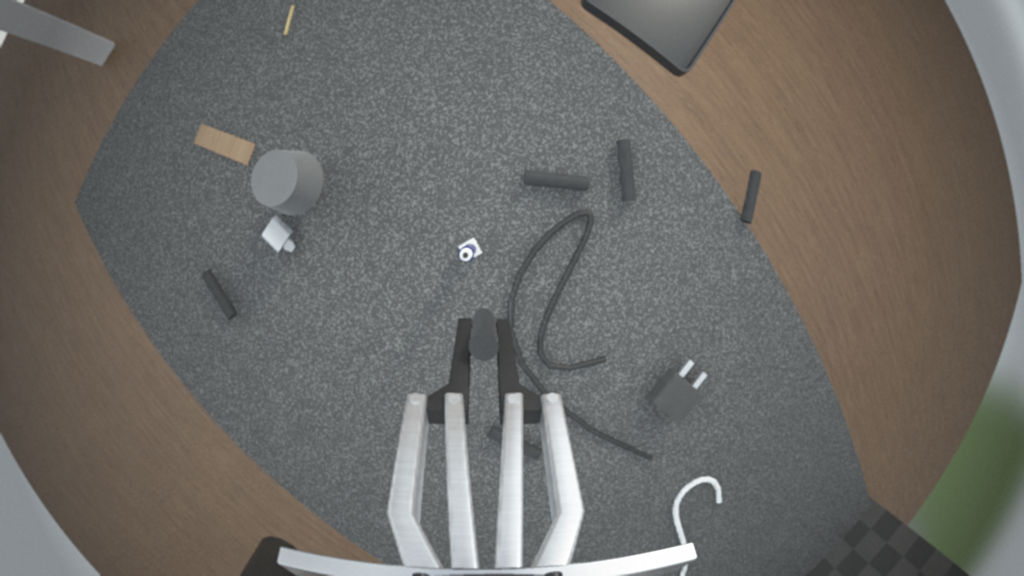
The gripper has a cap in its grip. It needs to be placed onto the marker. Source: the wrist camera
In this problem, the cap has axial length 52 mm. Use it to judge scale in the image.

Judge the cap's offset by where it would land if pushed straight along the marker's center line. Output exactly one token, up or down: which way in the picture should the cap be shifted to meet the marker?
up
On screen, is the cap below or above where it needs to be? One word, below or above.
below
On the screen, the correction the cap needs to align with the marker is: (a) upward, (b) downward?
(a) upward
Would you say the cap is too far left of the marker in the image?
No
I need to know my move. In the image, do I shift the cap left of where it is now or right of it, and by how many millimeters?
Left of it, 10.4 mm
